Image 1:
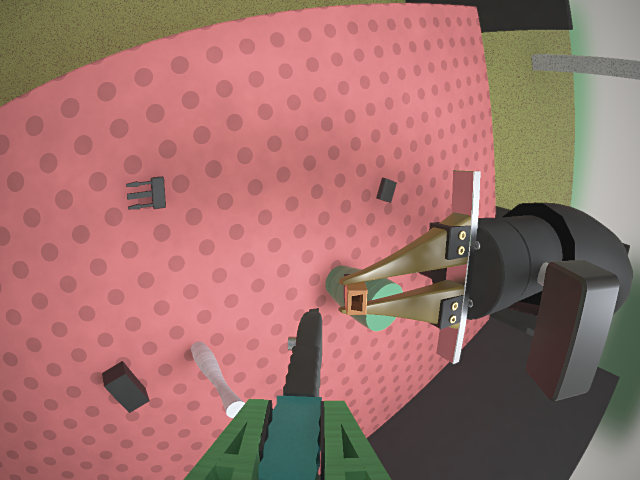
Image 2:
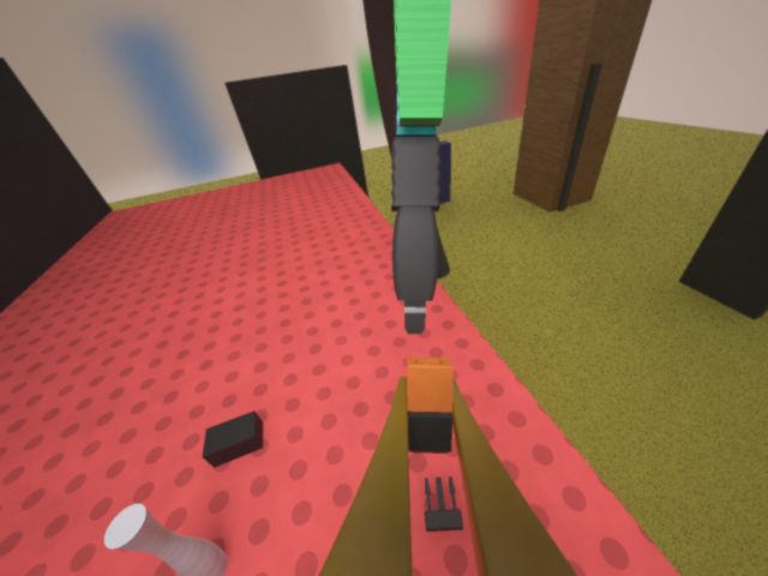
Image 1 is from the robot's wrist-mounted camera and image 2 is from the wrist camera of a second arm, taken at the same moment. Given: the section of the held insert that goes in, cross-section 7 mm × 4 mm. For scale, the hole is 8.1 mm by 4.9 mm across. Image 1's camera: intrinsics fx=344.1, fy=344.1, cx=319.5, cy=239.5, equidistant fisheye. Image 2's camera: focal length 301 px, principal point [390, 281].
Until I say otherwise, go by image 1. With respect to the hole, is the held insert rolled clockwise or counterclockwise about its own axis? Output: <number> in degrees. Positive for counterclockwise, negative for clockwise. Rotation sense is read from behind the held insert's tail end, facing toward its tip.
0
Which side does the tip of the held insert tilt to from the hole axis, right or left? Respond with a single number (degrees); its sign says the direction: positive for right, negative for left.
2
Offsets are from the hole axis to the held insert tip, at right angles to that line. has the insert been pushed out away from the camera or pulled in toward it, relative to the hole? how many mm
pushed out away from the camera, 0.9 mm
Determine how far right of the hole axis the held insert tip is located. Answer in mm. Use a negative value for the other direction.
-18.4
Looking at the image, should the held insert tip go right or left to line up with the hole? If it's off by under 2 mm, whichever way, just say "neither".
Right
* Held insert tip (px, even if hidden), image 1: [314, 313]
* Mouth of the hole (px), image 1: [357, 303]
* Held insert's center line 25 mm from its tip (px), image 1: [310, 342]
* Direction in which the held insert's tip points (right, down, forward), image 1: [0.04, -0.21, 0.98]
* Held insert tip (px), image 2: [414, 333]
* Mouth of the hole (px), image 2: [428, 361]
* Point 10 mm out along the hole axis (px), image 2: [429, 324]
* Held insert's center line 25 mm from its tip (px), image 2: [414, 258]
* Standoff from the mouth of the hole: 3.9 mm
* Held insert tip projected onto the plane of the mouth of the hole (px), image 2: [414, 344]
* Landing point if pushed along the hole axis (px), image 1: [314, 309]
